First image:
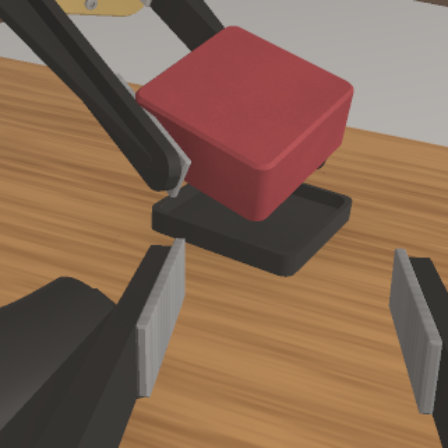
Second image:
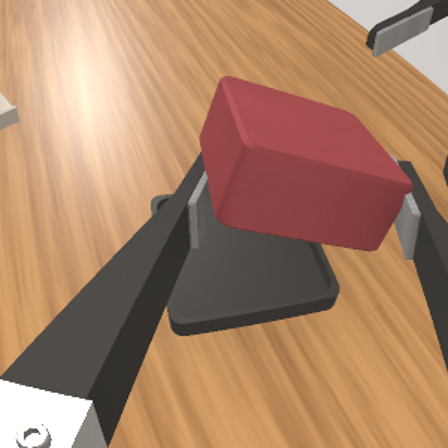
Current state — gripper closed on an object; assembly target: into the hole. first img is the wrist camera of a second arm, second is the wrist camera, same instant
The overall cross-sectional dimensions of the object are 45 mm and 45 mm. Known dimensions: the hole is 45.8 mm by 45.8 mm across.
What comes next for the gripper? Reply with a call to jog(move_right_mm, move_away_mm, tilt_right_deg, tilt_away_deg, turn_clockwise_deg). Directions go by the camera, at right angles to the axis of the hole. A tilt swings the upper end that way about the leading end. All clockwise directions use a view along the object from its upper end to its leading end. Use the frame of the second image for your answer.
jog(-10.2, -2.0, -14, -16, -6)
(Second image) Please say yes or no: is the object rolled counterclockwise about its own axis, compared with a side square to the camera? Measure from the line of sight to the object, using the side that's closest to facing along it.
yes
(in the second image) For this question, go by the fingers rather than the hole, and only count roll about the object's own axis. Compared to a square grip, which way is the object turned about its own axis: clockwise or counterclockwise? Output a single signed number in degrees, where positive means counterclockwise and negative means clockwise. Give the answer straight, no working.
18
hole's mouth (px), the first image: (255, 203)
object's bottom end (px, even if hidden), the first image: (241, 146)
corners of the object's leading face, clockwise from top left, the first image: (136, 151), (227, 80), (341, 141), (257, 224)
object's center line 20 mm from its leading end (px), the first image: (246, 91)
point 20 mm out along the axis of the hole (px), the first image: (262, 143)
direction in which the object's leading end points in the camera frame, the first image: [-0.06, 0.62, 0.78]
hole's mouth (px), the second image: (239, 243)
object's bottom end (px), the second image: (282, 192)
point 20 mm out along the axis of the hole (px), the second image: (244, 196)
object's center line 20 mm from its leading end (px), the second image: (311, 128)
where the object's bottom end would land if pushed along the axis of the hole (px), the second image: (273, 243)
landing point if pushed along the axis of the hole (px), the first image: (234, 213)
